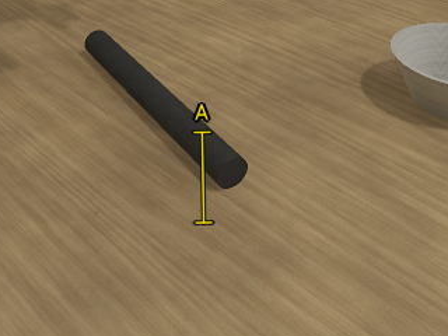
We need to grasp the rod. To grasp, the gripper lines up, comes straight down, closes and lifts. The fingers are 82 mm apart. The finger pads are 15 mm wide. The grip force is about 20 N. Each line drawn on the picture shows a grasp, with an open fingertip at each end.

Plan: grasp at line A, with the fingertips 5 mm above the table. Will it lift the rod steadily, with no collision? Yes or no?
No
